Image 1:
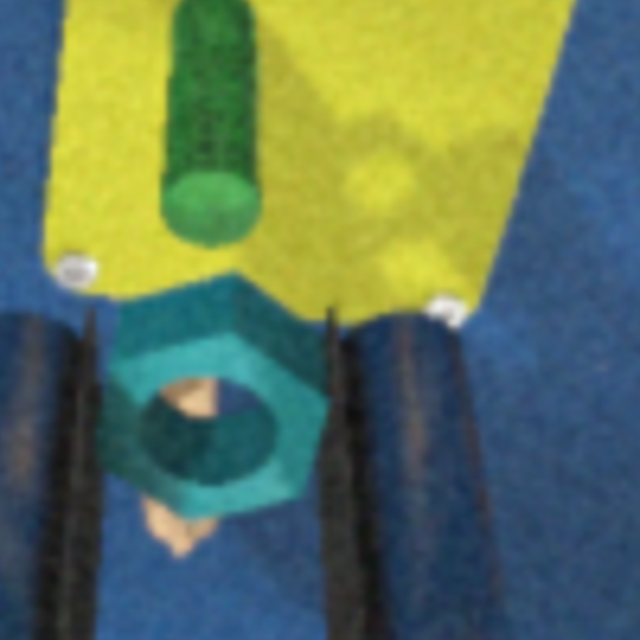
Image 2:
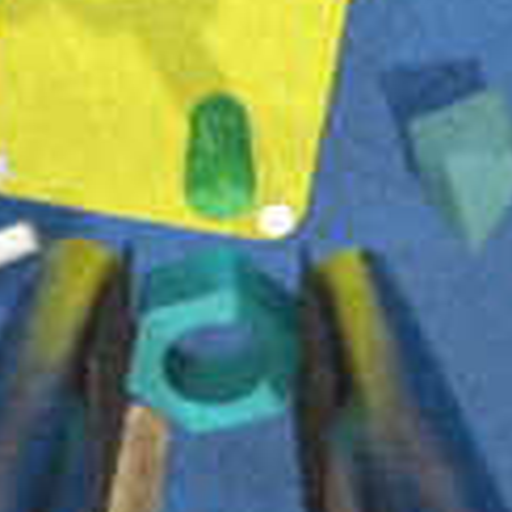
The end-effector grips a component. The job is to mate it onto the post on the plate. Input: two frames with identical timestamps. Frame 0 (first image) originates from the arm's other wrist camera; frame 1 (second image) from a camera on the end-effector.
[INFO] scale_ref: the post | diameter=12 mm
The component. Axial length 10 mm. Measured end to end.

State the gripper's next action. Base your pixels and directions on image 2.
Swing the component's back end 8° to the near side, pivoting on its leading end. Shift the component 0.9 mm right and 6.8 mm to the near side. Then push it straight on.
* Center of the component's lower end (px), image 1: [214, 365]
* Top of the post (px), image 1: [210, 211]
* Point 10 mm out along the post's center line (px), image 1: [209, 267]
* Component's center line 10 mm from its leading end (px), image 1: [208, 431]
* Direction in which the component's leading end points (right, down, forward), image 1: [0.05, -0.39, 0.92]
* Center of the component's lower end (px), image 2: [212, 318]
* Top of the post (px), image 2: [219, 188]
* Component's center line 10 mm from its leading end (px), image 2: [214, 364]
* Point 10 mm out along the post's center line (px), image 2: [219, 209]
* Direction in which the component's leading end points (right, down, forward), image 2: [-0.03, -0.29, 0.96]
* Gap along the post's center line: 32.6 mm
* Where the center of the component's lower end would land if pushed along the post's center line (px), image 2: [213, 228]
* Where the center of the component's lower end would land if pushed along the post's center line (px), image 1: [216, 162]
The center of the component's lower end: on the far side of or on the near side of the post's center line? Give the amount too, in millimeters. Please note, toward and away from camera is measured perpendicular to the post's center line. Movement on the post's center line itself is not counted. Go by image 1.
6.9 mm to the near side
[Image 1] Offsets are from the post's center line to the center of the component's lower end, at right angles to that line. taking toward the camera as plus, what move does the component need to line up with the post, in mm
-6.9 mm
